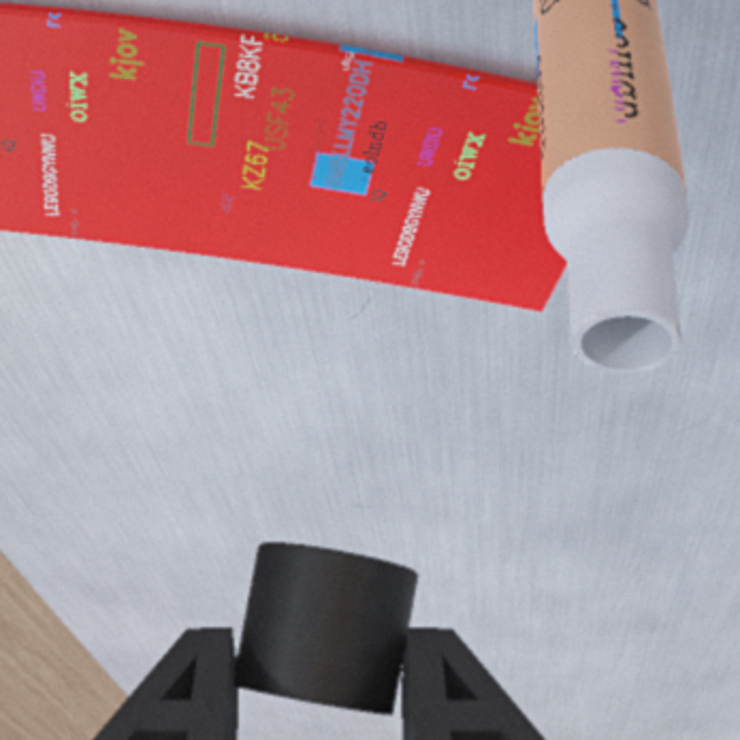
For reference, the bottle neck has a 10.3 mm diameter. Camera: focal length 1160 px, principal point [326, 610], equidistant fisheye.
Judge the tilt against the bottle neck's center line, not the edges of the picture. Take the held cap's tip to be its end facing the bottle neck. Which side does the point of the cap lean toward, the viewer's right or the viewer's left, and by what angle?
The viewer's right, 8°
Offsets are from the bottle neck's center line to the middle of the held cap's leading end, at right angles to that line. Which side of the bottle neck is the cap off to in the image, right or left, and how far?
Left, 26 mm
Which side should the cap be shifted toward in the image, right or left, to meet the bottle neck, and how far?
Right, 26 mm
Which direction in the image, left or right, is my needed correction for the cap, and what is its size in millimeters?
Right, 26 mm
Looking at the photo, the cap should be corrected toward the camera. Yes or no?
Yes
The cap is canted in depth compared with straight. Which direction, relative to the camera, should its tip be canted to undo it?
Away from the camera
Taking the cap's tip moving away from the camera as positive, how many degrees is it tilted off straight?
-19°
